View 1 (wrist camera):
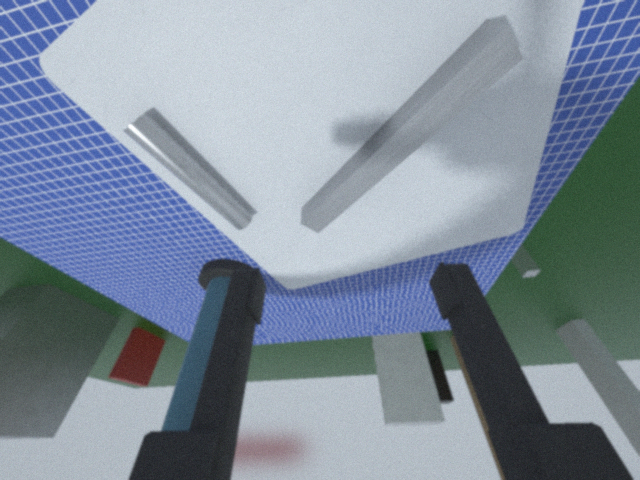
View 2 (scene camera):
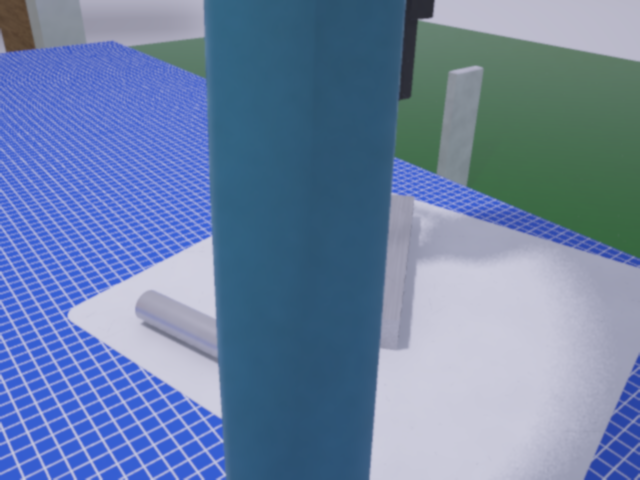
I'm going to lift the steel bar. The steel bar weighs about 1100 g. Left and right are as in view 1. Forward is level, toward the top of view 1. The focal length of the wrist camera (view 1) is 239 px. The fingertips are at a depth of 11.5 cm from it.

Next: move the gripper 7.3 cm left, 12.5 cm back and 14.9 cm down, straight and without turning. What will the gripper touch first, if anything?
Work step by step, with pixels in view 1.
Path of the gripper's tip: [347, 274] to [272, 229]
Height above the table: 15.0 cm to 0.0 cm
After 17.2 cm, a finger hits the steel bar at [314, 227].
Answer: The steel bar
